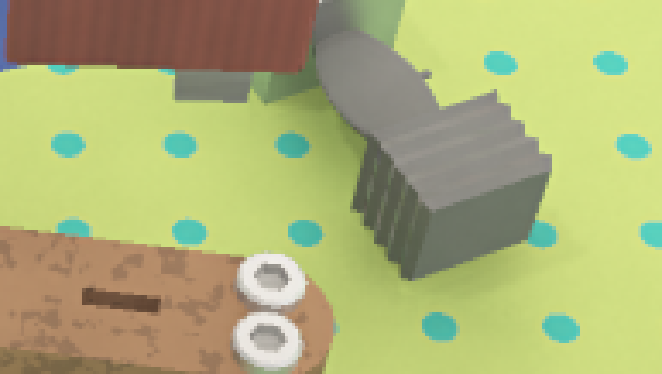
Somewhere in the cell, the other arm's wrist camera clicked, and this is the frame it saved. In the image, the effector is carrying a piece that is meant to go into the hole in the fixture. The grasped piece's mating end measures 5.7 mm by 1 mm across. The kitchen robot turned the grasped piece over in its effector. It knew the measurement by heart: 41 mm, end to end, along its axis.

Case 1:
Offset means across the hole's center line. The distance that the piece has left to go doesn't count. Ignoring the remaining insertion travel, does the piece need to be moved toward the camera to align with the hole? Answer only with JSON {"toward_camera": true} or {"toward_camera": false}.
{"toward_camera": true}
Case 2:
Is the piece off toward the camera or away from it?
away
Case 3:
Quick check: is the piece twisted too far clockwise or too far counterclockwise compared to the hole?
counterclockwise
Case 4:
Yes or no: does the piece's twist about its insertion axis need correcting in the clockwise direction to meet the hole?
Yes
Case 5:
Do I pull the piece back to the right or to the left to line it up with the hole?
left
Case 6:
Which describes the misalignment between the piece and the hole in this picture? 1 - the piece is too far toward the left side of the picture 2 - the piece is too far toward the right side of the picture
2
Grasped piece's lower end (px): (209, 97)
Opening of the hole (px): (121, 301)
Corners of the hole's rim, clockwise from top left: (83, 287), (161, 297), (159, 314), (81, 304)
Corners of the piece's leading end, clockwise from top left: (172, 91), (246, 93), (247, 103), (172, 100)
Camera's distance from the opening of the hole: 19.5 cm
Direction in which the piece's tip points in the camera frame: [0.04, 0.64, 0.77]
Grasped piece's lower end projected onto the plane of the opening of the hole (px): (179, 277)
